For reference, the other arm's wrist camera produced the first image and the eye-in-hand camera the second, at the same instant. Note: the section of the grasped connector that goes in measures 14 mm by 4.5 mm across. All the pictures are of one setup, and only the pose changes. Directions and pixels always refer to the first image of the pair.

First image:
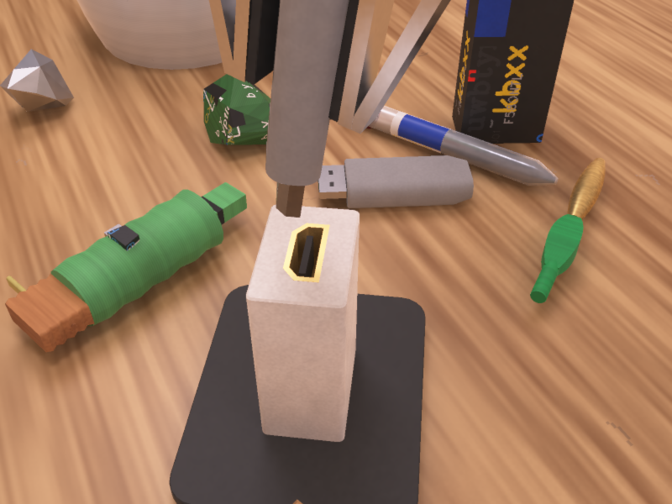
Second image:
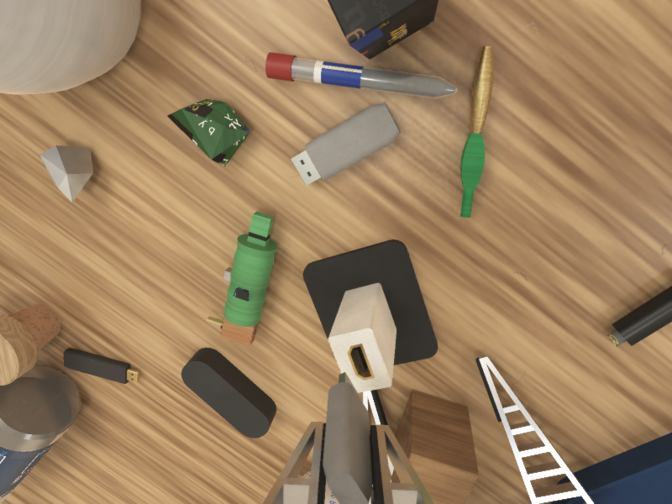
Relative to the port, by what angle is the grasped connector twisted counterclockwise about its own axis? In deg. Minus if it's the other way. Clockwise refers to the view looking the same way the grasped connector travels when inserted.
9
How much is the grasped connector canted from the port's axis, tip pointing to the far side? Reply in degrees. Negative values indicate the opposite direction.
2
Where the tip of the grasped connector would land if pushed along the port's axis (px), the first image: [291, 251]
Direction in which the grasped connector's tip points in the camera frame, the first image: [-0.14, 0.70, 0.70]
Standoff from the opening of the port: 15.2 mm

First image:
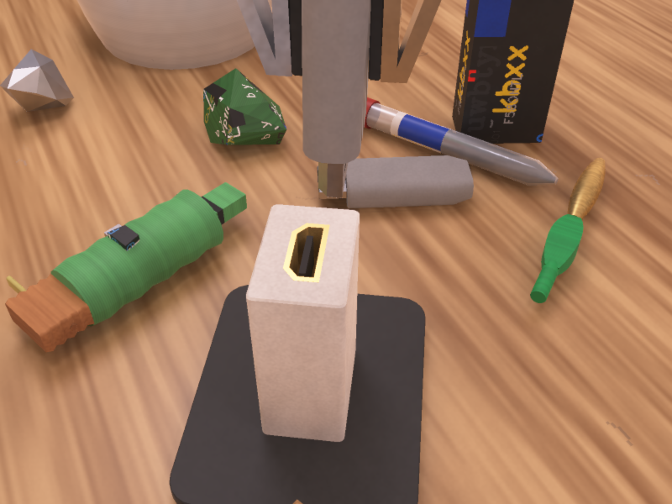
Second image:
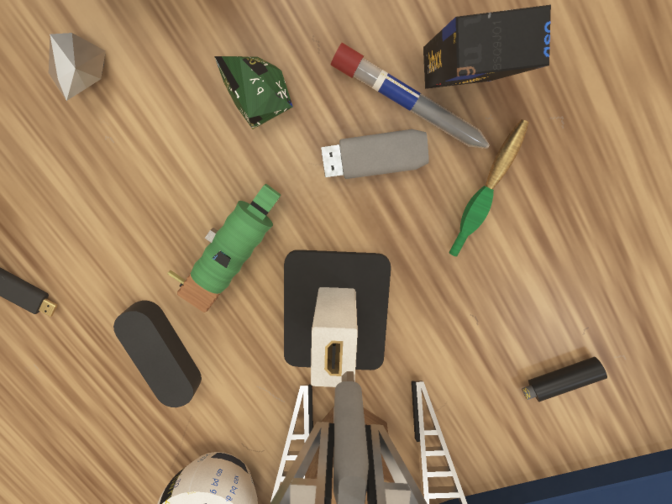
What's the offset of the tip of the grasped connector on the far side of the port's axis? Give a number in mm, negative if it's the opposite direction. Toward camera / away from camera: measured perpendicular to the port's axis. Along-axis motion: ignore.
-0.7
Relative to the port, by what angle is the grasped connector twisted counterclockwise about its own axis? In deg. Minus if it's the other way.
0
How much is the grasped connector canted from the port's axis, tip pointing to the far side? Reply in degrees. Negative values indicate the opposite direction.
3
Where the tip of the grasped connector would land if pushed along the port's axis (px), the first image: [334, 253]
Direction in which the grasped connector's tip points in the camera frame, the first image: [-0.02, 0.70, 0.72]
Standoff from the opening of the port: 20.1 mm

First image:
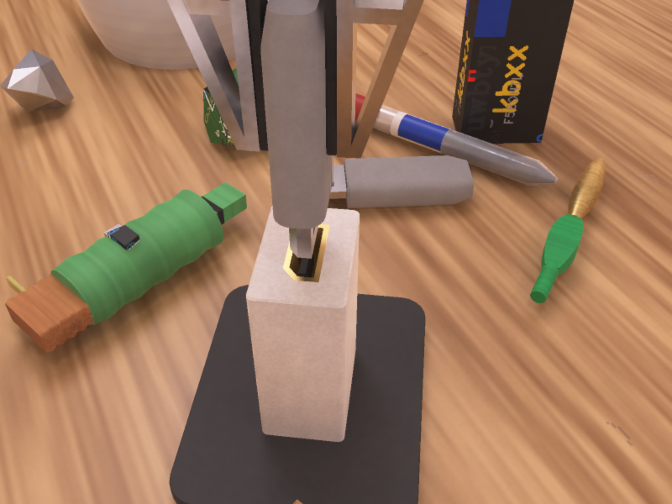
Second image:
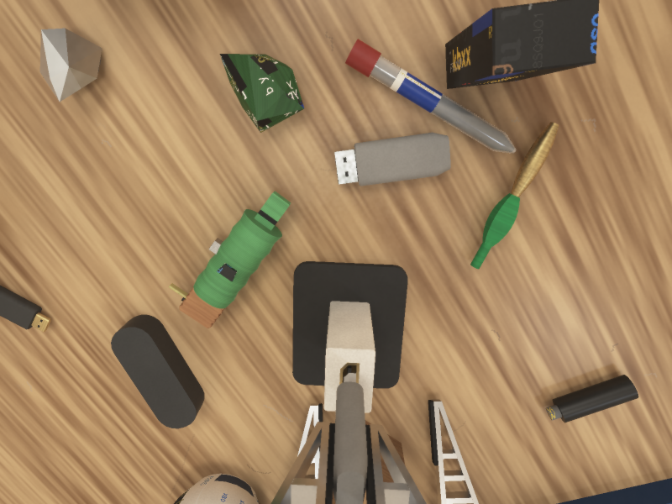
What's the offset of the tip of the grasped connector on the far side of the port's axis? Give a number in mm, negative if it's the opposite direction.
0.0
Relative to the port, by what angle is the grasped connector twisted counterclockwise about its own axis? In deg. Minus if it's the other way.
0
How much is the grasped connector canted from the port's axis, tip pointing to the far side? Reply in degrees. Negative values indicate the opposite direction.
0
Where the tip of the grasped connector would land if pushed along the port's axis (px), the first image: [306, 251]
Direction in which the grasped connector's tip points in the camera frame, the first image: [0.00, 0.73, 0.68]
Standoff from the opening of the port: 4.6 mm

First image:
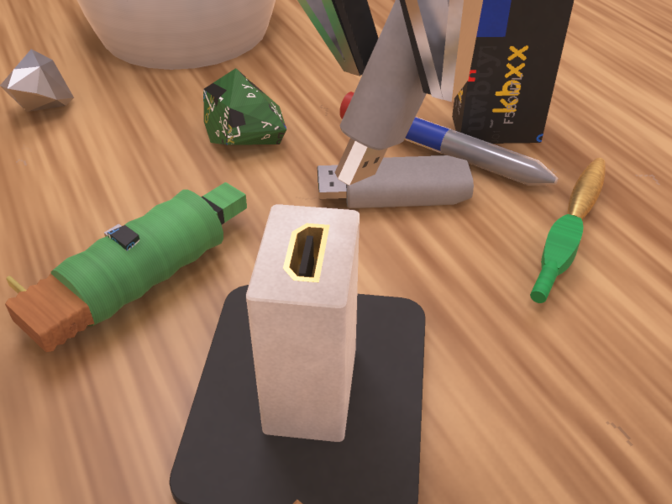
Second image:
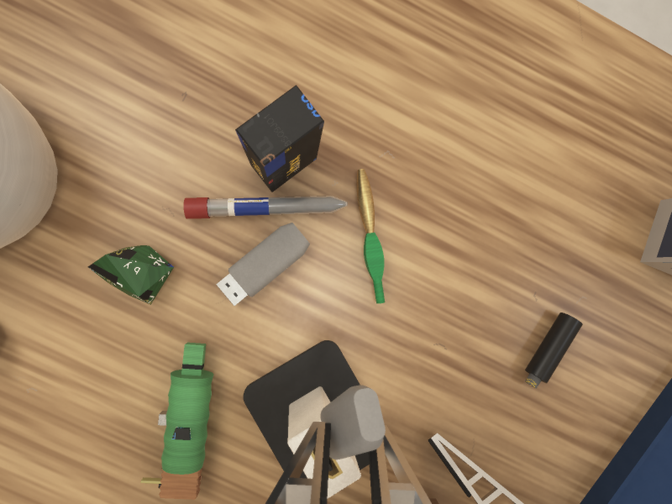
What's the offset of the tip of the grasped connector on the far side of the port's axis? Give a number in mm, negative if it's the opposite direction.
10.7
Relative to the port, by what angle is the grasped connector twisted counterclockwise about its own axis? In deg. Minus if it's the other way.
-23
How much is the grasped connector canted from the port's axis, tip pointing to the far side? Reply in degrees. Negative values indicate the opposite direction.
-17
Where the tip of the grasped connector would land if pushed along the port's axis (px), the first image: [352, 216]
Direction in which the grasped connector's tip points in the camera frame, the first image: [-0.40, 0.82, 0.41]
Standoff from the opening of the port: 11.0 mm

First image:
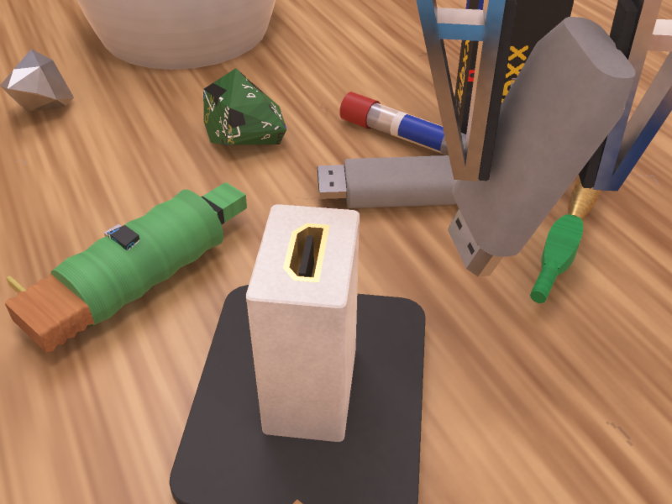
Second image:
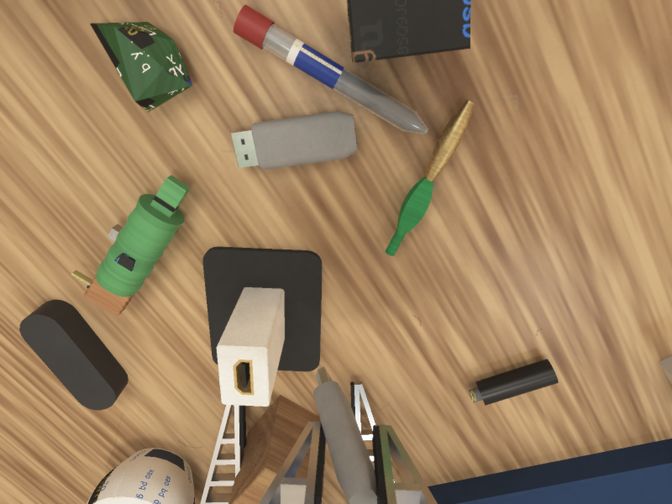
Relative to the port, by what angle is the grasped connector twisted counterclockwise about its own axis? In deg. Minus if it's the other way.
25
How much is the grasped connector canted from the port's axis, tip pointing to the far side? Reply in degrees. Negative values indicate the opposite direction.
5
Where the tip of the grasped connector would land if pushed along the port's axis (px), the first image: [464, 256]
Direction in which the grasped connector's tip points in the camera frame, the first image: [-0.28, 0.62, 0.74]
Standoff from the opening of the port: 1.9 mm
